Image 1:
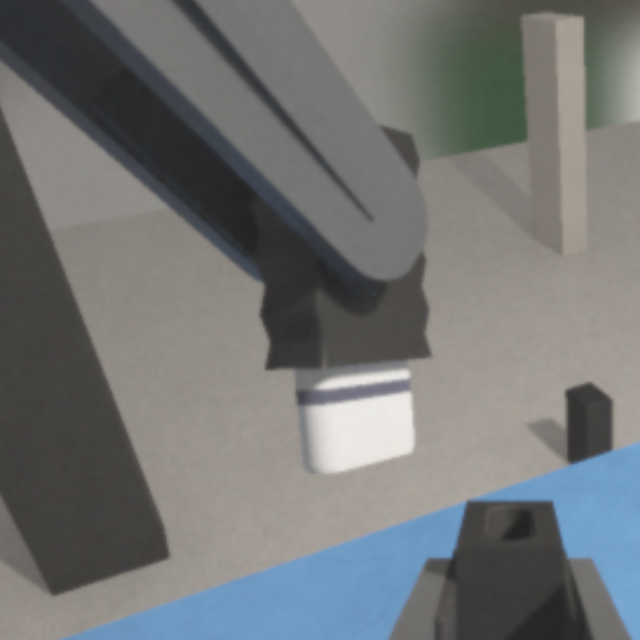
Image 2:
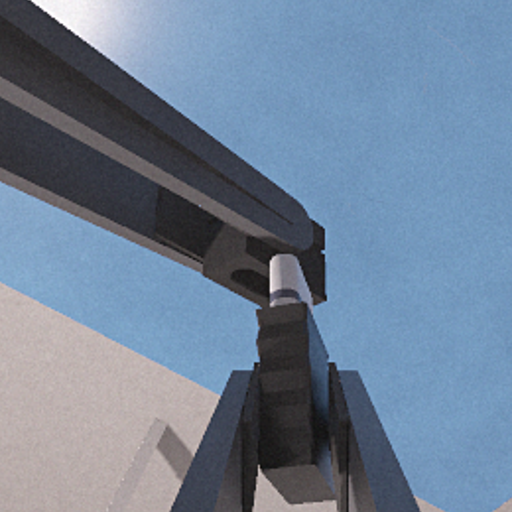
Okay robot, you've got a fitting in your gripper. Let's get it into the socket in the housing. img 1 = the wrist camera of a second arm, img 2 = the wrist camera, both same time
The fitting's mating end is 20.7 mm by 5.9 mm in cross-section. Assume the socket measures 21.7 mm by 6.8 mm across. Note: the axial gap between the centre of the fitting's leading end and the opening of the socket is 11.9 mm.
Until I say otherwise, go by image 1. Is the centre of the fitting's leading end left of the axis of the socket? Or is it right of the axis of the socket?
left

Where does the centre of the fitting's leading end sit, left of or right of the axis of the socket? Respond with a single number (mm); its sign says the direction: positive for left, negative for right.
22

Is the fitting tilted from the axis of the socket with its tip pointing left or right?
right

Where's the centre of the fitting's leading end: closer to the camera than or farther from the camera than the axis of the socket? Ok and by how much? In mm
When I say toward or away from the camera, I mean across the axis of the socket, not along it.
closer, 11 mm

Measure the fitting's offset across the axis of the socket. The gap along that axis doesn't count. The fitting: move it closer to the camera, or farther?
Farther

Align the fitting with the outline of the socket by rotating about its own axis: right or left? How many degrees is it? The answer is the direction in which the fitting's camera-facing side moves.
right, 28.7 deg

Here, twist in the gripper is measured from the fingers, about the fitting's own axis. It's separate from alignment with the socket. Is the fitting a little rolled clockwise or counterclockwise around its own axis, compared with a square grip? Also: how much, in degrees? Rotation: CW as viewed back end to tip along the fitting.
counterclockwise, 12.7 deg

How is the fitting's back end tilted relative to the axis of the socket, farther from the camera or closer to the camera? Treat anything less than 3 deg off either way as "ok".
ok
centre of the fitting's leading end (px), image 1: [362, 460]
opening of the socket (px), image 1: [509, 521]
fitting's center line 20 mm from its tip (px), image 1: [350, 315]
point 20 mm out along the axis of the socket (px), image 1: [509, 394]
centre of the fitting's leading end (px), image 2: [291, 279]
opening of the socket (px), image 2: [266, 288]
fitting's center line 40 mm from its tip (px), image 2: [300, 461]
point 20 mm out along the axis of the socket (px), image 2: [264, 360]
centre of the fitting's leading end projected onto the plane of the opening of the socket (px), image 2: [291, 234]
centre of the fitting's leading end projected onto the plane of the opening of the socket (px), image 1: [364, 543]
